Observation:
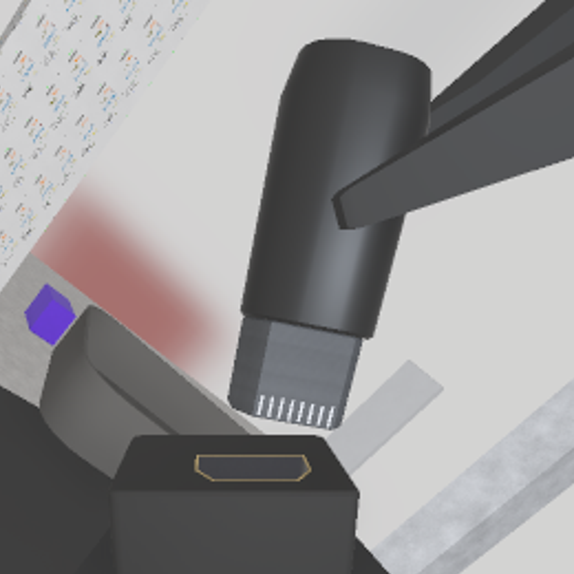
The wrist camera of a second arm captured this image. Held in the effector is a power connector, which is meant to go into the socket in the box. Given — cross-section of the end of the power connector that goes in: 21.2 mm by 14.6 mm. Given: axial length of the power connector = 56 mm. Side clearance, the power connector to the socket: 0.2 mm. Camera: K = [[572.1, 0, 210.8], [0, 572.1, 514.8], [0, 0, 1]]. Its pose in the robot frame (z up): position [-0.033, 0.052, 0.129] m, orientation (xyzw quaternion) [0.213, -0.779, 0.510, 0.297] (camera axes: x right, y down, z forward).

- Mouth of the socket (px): [252, 467]
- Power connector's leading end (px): [285, 416]
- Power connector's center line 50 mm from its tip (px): [354, 110]
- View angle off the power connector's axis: 82°
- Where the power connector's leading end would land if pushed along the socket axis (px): [282, 467]
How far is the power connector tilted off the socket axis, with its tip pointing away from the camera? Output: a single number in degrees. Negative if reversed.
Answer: -5
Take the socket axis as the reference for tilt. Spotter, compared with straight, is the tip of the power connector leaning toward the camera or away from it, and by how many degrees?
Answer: Toward the camera, 5°
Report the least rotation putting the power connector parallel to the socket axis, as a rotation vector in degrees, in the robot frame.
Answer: [-3, 10, 3]
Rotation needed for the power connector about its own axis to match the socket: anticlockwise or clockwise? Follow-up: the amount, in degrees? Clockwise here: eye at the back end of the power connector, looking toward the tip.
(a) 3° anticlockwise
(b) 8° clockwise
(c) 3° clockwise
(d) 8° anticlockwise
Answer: c
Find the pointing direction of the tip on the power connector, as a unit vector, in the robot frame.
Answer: [-0.54, 0.07, -0.84]
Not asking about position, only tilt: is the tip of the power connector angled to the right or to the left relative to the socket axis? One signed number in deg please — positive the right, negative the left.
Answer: -10
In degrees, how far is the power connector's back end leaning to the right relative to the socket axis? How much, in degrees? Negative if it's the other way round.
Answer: 10
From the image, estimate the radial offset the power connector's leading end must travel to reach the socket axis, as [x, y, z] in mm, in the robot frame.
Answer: [4.2, 0.0, -3.9]
